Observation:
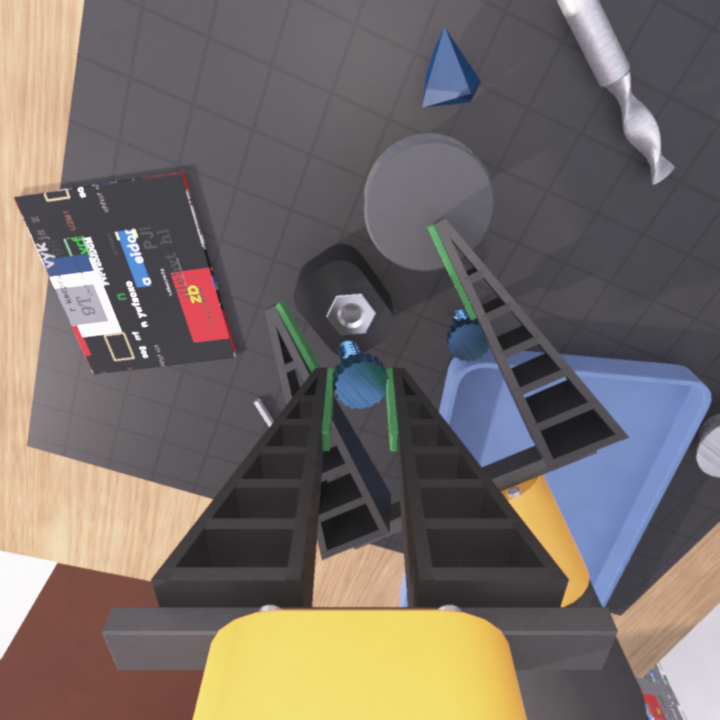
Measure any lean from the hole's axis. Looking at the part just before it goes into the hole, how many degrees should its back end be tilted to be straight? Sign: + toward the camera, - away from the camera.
-2°
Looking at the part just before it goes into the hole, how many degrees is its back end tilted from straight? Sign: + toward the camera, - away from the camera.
+2°
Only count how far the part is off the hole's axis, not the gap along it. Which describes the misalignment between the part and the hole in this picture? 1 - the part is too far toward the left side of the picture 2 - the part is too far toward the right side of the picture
1
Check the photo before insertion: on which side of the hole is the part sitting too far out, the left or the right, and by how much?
The left, 1 mm
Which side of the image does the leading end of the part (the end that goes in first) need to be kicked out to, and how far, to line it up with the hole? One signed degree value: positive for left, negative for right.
-12°
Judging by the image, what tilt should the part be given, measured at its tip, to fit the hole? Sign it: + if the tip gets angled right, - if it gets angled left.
12°
